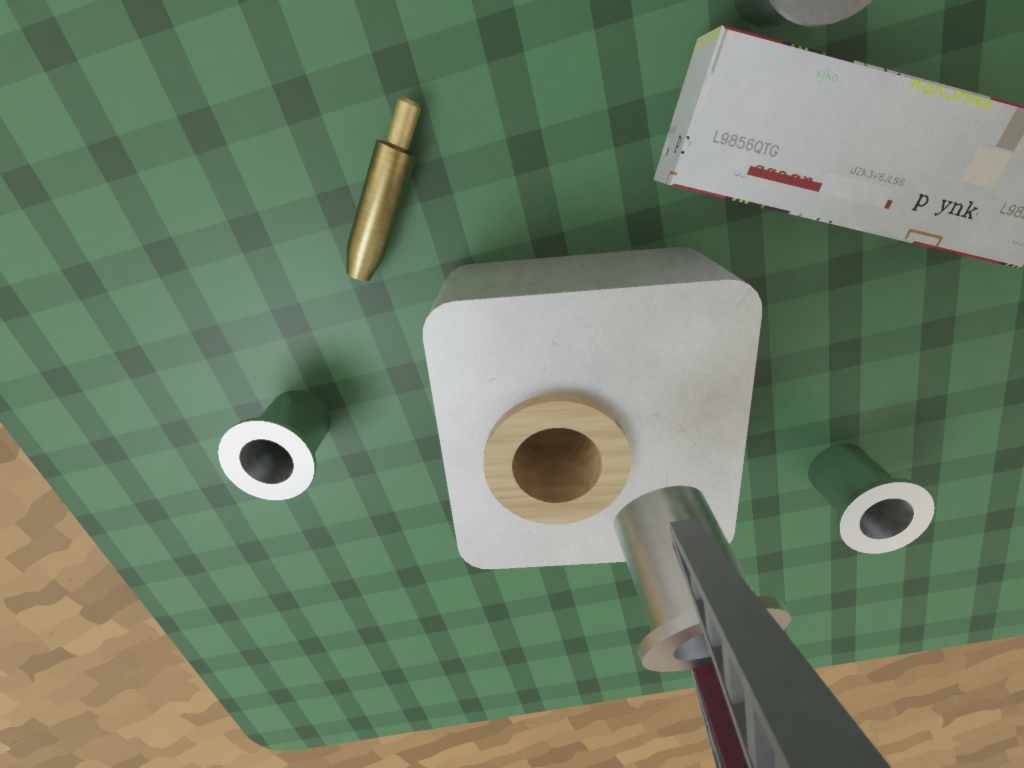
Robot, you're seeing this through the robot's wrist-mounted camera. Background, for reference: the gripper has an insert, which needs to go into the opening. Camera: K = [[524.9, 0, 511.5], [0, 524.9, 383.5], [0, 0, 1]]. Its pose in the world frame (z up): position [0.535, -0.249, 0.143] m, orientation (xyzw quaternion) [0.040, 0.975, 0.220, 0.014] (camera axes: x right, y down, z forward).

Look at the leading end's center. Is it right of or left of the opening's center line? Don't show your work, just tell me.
right
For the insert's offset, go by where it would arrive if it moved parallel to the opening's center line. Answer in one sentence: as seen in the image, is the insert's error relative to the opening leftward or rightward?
Its error is rightward.
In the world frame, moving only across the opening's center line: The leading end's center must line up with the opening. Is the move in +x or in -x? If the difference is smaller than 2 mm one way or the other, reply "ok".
+x
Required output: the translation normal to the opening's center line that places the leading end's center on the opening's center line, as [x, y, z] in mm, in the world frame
[19.0, 1.5, 0.0]
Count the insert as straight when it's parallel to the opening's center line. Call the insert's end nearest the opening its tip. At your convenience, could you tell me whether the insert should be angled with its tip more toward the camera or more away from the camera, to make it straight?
Away
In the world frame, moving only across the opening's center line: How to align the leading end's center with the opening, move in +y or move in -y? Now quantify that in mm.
1.5 mm +y
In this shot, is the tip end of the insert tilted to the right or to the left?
It's tilted to the left.
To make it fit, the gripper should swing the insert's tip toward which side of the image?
Right
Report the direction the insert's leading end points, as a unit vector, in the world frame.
[0.17, -0.34, -0.93]
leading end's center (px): [658, 513]
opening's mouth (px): [557, 466]
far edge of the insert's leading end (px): [659, 535]
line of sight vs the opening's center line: 35 degrees
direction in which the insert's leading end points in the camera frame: [-0.18, -0.69, 0.70]
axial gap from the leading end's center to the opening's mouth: 20.7 mm
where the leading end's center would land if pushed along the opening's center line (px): [637, 456]
